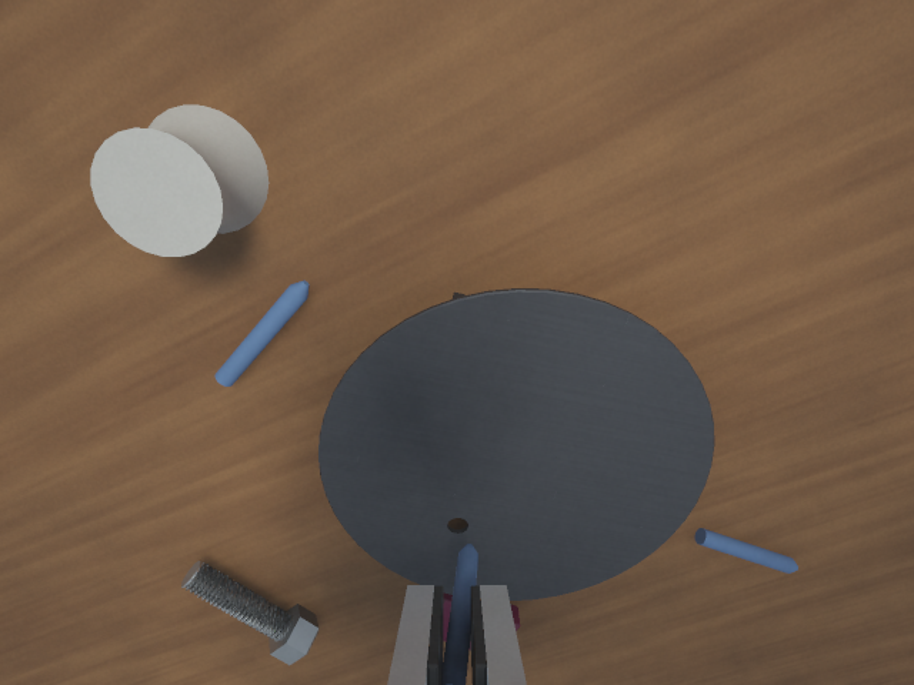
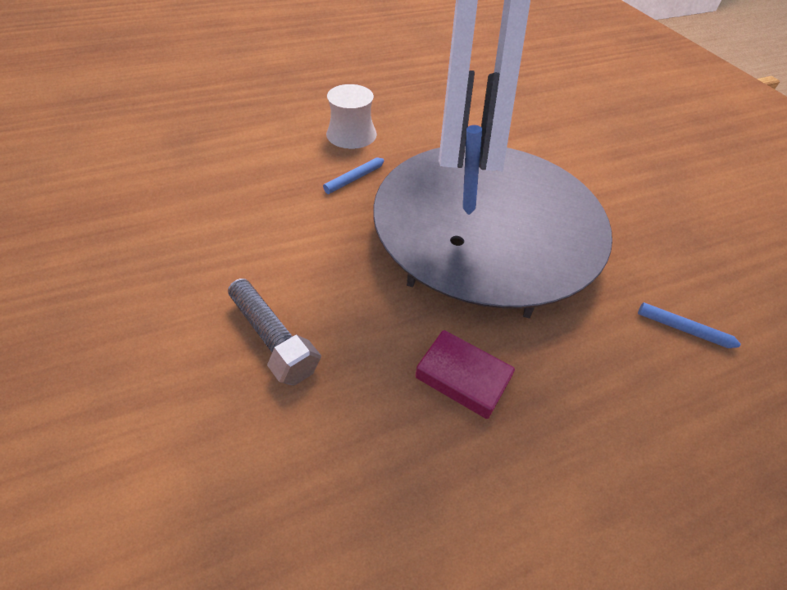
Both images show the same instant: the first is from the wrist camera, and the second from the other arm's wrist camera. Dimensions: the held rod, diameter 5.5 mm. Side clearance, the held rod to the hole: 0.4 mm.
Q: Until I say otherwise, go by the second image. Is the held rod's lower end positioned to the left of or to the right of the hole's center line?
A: Right
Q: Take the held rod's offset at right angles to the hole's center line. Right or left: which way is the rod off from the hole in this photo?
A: It's off to the right.
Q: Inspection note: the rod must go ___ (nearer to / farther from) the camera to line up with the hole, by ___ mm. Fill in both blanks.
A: Nearer to, 5.3 mm
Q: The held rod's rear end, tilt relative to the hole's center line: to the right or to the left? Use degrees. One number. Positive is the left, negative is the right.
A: 7
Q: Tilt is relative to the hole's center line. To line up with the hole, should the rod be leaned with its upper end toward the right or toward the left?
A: Its upper end should be leaned toward the right.
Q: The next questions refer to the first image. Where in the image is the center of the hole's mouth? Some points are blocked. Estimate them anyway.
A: [457, 525]
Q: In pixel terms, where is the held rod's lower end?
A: [469, 545]
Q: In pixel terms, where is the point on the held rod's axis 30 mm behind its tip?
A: [457, 650]
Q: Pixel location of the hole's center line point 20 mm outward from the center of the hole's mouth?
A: [457, 583]
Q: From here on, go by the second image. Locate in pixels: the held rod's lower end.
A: [468, 213]
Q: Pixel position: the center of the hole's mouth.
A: [457, 240]
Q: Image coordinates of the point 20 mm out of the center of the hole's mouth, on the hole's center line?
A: [464, 205]
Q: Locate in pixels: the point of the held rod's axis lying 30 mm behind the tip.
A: [472, 151]
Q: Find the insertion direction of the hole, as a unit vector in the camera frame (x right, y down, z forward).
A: [-0.04, 0.63, 0.78]
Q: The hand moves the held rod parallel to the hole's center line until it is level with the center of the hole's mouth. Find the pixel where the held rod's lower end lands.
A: [464, 233]
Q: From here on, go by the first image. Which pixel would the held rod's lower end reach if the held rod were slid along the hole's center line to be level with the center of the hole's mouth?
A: [468, 513]
